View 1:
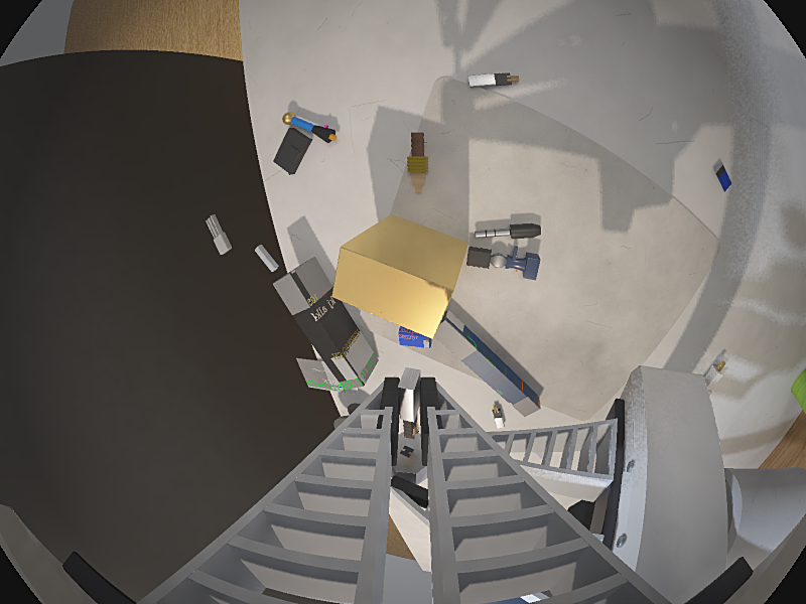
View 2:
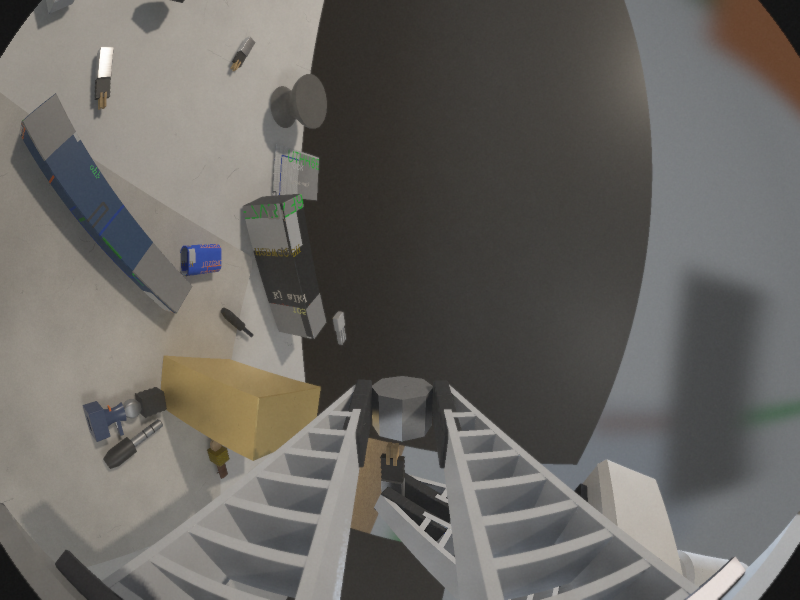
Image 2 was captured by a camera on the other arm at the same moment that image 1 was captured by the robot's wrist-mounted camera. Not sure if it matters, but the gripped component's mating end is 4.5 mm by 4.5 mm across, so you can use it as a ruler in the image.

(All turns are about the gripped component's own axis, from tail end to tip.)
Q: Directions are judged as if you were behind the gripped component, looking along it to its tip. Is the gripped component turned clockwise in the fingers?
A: yes
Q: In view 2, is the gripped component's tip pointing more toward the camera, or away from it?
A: toward
